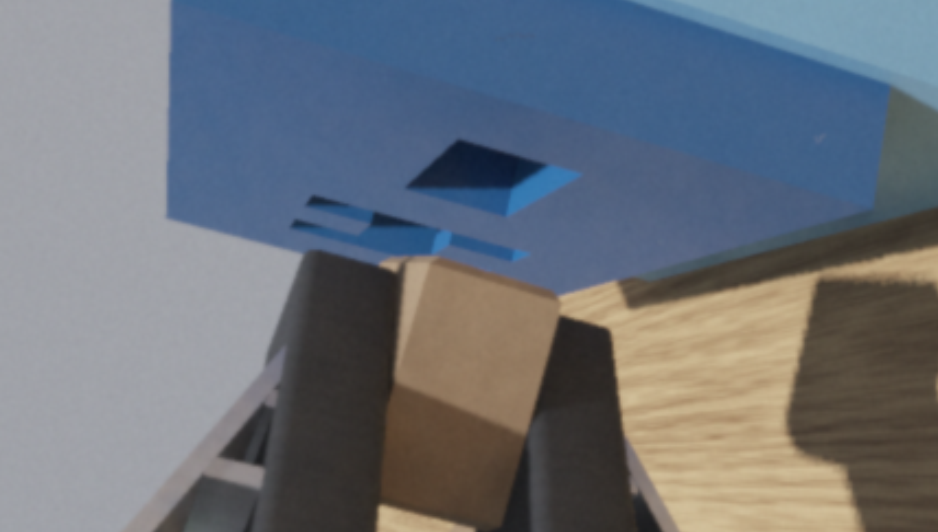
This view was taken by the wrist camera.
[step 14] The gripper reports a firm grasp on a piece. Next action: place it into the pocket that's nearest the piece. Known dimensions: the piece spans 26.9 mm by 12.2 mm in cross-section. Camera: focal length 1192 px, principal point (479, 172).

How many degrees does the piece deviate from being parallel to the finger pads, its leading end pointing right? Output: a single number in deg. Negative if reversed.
1
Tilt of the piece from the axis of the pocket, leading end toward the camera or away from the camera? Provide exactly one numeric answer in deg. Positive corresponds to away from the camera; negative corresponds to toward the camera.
-6
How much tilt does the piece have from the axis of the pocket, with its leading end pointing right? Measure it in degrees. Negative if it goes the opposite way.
3
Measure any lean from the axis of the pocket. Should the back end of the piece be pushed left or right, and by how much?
Right, 3°
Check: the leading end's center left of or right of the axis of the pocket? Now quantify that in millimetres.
0.0 mm
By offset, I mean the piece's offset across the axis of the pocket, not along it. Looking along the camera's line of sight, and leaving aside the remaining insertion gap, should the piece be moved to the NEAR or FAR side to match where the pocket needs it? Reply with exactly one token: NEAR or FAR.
FAR
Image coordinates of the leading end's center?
(464, 271)
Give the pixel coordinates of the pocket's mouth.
(484, 182)
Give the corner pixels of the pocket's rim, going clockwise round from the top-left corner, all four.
(402, 188), (458, 138), (583, 174), (505, 217)
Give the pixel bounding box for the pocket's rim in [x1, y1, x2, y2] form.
[402, 138, 583, 217]
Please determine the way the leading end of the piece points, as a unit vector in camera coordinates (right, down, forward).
[0.27, -0.95, 0.13]
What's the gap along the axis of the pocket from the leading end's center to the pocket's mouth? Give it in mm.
12.0 mm
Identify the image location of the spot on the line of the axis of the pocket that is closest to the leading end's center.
(460, 289)
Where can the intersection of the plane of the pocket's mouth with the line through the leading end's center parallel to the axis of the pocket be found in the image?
(491, 155)
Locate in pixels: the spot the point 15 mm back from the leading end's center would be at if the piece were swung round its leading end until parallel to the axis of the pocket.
(429, 426)
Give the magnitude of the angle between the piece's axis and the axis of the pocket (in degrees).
7
